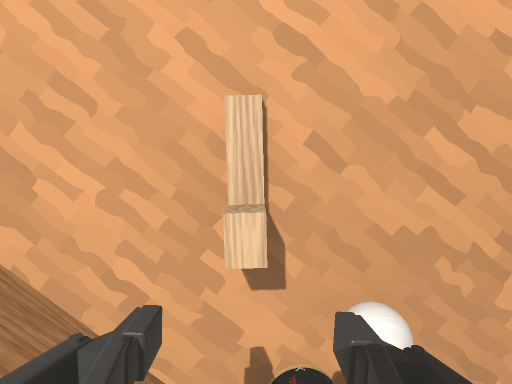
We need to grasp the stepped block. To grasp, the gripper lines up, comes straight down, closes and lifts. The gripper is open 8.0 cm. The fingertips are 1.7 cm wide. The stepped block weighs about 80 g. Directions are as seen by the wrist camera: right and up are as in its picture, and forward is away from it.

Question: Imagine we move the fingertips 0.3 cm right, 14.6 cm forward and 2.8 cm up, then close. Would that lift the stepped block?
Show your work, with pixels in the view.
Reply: Open fingertips: (211, 229) and (298, 232)
Their height above the table: 1.1 cm
Way in: clear.
The fingers overlap it by 5.0 cm from their tips.
Width at the pads: 3.4 cm
Once gripped, the pads press on it about 5° from head-on.
Weight: about 80 g
Center of mass: (245, 202), 2.8 cm horizontally from the middle of where it's gripped
The pads can hold that.
Answer: Yes
